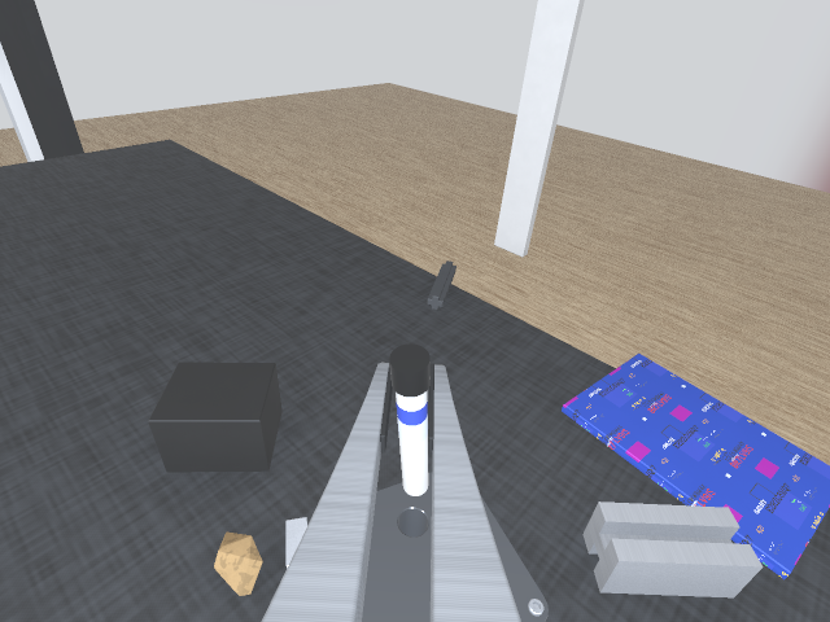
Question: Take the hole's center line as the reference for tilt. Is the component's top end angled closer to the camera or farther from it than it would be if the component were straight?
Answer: It's angled closer to the camera.
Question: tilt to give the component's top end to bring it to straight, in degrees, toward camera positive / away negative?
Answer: -6.3°
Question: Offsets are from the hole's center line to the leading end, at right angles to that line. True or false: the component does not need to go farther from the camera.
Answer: True
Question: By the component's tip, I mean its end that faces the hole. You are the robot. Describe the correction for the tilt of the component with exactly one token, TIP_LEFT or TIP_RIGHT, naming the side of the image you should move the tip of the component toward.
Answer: TIP_LEFT
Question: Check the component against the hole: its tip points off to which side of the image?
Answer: Right
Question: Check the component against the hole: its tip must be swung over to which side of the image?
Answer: Left
